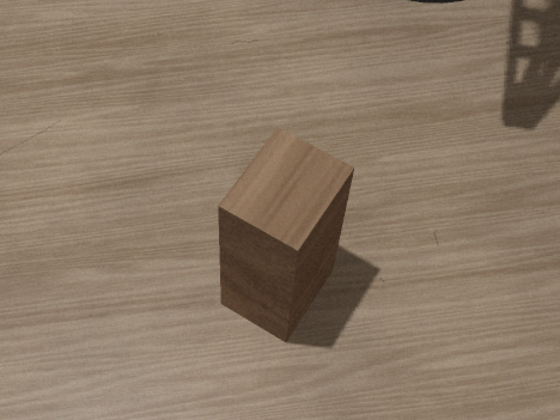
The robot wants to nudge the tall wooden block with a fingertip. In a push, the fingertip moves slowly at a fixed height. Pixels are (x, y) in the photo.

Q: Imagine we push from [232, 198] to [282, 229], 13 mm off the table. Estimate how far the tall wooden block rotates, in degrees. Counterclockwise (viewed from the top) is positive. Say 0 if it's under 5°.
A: -21
